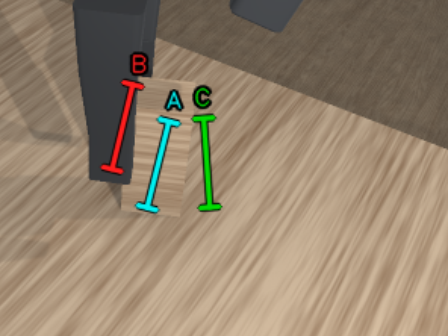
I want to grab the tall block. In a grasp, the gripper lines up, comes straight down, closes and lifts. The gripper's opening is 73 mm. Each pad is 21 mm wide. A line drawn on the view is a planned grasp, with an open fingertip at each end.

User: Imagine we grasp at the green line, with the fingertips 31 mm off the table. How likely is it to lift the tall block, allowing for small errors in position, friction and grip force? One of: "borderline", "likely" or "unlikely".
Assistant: unlikely
